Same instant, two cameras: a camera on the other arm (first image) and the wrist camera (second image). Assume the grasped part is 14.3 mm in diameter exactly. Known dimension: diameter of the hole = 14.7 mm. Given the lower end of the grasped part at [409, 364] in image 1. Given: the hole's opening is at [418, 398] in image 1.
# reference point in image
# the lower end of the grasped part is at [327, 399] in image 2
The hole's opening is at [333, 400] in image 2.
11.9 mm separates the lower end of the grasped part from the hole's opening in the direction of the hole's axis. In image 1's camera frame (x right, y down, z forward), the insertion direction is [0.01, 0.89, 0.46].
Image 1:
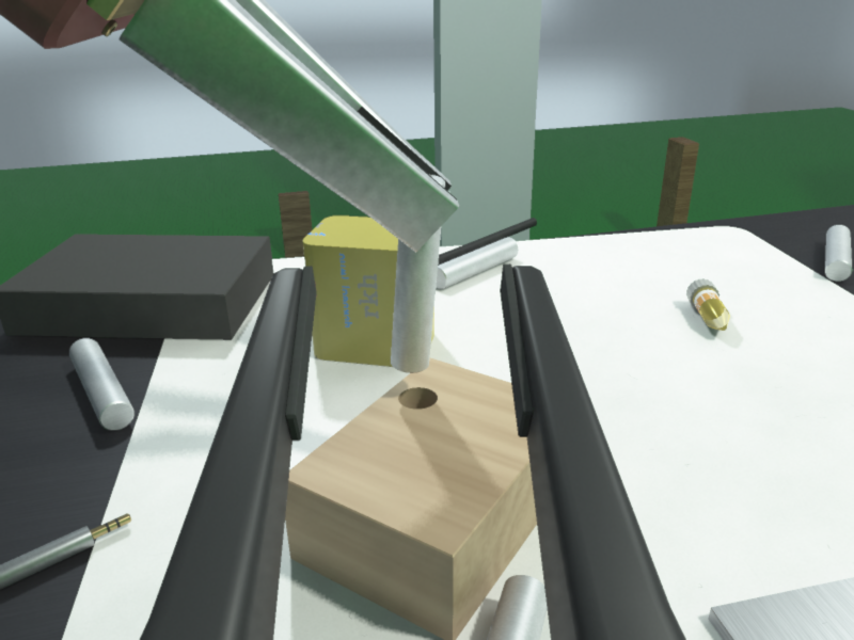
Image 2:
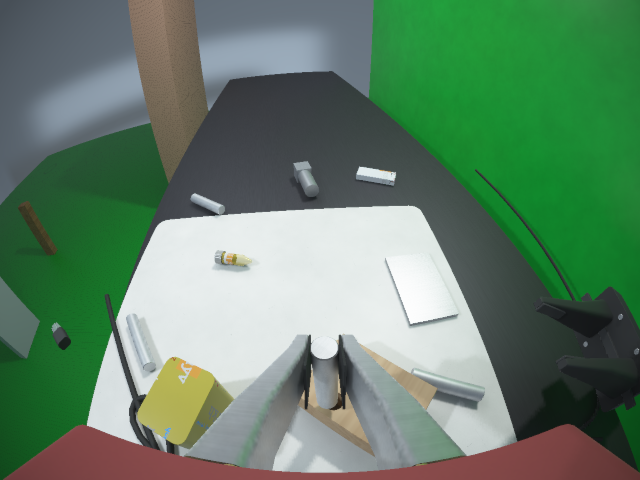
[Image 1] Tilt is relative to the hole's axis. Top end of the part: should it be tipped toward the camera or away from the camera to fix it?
toward

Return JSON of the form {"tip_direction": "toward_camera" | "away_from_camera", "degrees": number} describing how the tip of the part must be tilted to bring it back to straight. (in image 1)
{"tip_direction": "away_from_camera", "degrees": 2}

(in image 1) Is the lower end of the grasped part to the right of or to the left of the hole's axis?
left

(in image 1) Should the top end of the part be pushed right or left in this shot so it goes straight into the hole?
Left.

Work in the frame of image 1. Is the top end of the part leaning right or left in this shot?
Right.

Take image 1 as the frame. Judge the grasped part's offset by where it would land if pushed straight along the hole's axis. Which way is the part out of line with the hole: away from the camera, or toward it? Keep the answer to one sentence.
It is out of line away from the camera.
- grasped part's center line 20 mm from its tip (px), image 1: [413, 315]
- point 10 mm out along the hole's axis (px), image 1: [417, 375]
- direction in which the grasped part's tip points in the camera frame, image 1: [-0.08, 0.90, 0.42]
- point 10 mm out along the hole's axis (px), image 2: [334, 397]
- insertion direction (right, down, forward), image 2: [0.00, 0.73, 0.69]
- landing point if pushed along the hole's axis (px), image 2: [327, 404]
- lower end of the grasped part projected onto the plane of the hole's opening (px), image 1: [410, 391]

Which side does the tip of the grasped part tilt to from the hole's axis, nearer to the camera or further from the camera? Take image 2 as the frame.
nearer

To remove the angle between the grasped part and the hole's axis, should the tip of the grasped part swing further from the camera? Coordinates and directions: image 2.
yes
